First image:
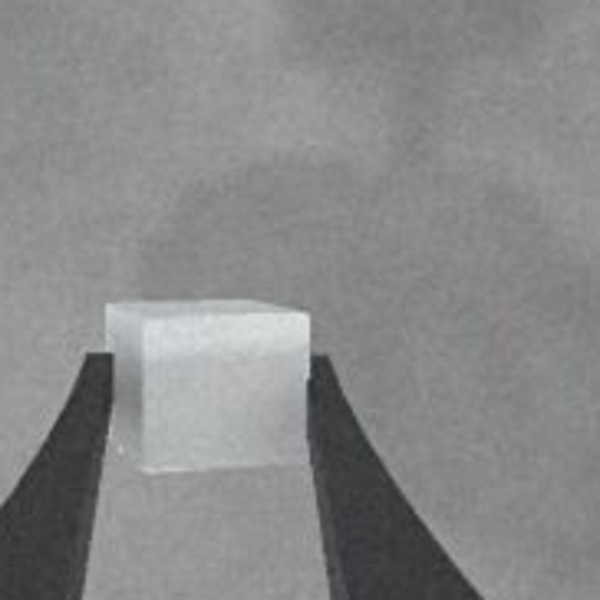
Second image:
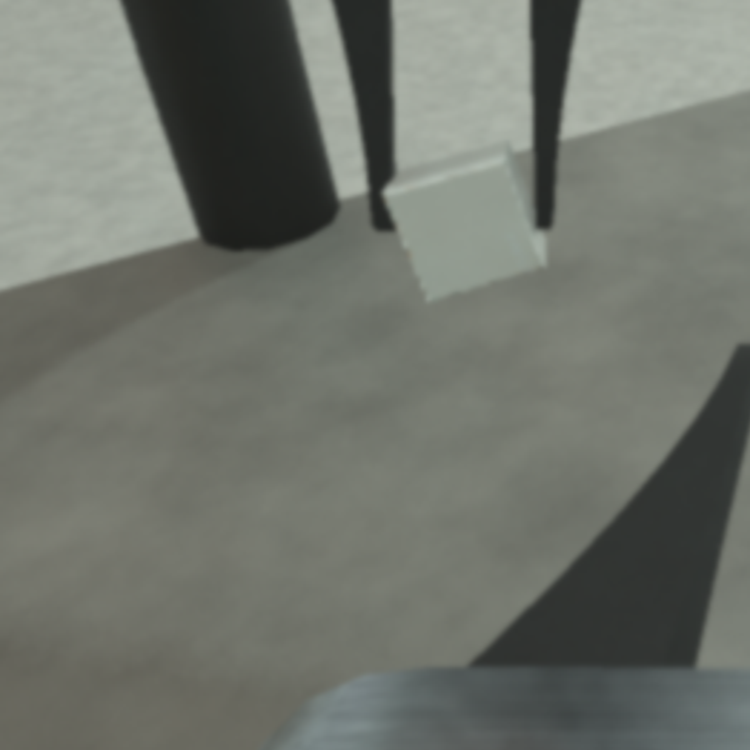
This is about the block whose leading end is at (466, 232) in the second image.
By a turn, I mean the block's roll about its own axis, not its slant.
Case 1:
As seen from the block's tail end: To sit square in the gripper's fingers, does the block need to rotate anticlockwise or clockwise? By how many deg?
anticlockwise, 17 degrees

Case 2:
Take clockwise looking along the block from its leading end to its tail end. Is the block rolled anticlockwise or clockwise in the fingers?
anticlockwise

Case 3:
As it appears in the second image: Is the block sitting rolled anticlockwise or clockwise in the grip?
anticlockwise

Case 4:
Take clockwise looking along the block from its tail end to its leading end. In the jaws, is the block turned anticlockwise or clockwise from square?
clockwise
